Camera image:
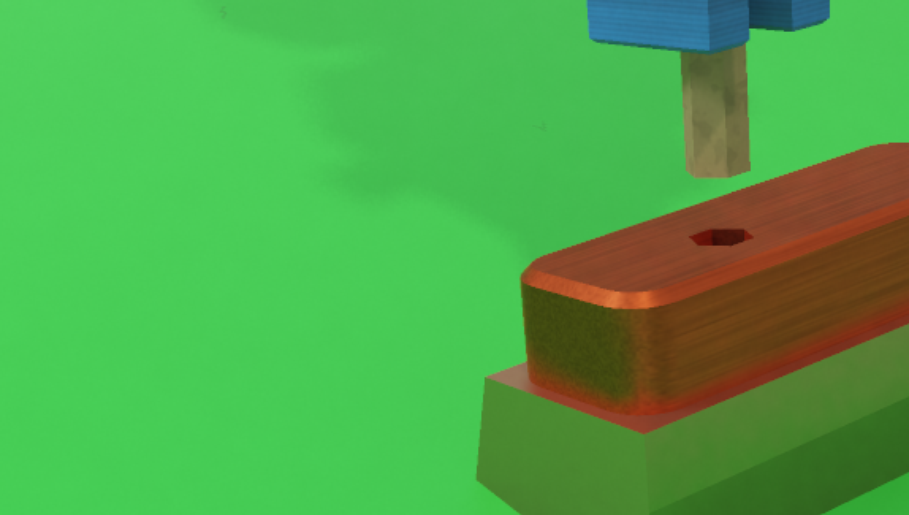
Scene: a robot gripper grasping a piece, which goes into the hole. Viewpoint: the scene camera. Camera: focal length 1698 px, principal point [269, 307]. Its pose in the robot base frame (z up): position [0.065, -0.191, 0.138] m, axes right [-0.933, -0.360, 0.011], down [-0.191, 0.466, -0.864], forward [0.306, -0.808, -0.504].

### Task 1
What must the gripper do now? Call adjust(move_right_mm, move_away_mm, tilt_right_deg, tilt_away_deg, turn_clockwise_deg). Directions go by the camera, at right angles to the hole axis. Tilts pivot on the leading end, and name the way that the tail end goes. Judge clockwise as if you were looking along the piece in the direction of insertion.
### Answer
adjust(0.0, 0.1, 0, 0, 0)

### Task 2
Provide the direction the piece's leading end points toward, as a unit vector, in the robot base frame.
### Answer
[-0.20, 0.14, -0.97]

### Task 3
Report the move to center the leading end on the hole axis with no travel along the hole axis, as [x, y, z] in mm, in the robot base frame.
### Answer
[0.0, -0.1, 0.0]

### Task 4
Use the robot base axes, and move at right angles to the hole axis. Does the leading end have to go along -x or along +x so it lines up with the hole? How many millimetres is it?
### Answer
0 mm

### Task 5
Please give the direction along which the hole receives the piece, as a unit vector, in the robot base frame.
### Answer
[-0.20, 0.14, -0.97]
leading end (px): [717, 170]
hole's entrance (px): [721, 237]
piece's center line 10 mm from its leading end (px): [714, 94]
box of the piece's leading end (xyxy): [687, 163, 749, 178]
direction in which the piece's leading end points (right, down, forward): [0.12, 0.94, 0.31]
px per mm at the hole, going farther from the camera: 2.3
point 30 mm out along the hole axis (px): [710, 6]

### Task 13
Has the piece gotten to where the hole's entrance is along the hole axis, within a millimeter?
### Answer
no
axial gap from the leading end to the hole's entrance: 9 mm
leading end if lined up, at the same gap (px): [718, 170]
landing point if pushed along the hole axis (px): [721, 237]
